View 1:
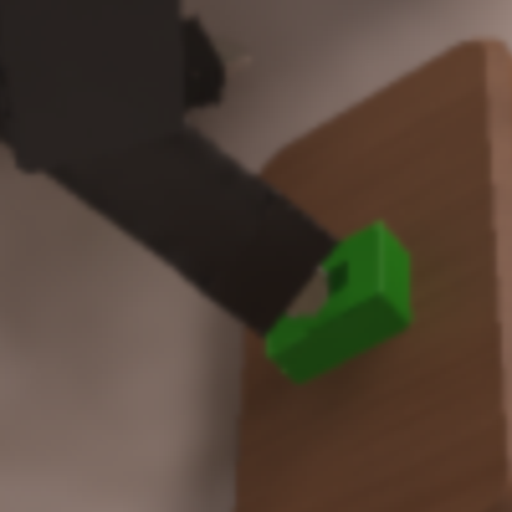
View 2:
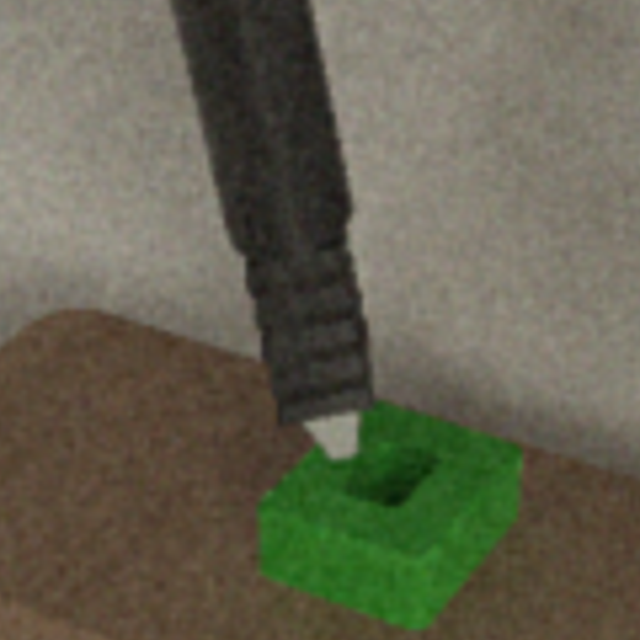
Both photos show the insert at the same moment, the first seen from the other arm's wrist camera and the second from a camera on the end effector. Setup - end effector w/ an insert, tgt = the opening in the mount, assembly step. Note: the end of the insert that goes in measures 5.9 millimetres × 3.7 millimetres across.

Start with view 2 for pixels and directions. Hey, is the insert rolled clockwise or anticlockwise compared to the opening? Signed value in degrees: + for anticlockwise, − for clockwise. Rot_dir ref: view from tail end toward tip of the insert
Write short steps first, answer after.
Across its tip, its midline runs from (330, 450) to (353, 445)
Matched to the opening, that would run from (332, 446) to (352, 448)
So it's rolled about 32° anticlockwise
Final answer: 32

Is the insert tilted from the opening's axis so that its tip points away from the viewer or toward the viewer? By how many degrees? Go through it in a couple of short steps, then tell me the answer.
If it were straight, the insert would be seen about 54° from end-on
It's seen about 62° from end-on
Its tail end leans 62 - 54 = 8° away from the viewer, so its tip points toward the viewer
Final answer: toward, 8°

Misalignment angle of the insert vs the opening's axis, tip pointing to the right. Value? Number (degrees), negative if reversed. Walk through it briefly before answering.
Tip at (342, 447)
20 mm back along its center line: (278, 165)
If it were straight, that would be at (340, 177)
The difference has a component of 63.8 px to the left
At about 16.44 px/mm, that's 63.8 / 16.44 = 3.9 mm
Its tail end leans asin(3.9 / 20) = 11° that way, so its tip points to the right
Final answer: 11

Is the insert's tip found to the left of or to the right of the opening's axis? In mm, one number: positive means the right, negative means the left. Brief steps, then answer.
Tip at (342, 447), opening at (391, 473)
Gap along the axis ≈ 0.9 mm
Pushed straight in, it lands at (342, 459)
Its miss has a component of 49.5 px to the left
Scale that way ≈ 14.96 px/mm
Offset = 49.5 / 14.96 = 3.3 mm
Final answer: -3.3

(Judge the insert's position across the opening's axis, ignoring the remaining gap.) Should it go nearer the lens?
Yes

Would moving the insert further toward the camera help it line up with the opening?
Yes
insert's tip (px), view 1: (318, 303)
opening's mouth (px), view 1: (322, 286)
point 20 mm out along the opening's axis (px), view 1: (212, 165)
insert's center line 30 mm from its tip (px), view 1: (142, 167)
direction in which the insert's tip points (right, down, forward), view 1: [0.68, 0.34, 0.65]
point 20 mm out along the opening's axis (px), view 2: (395, 205)
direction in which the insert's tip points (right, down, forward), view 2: [0.23, 0.80, 0.56]
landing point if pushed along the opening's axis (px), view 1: (323, 308)
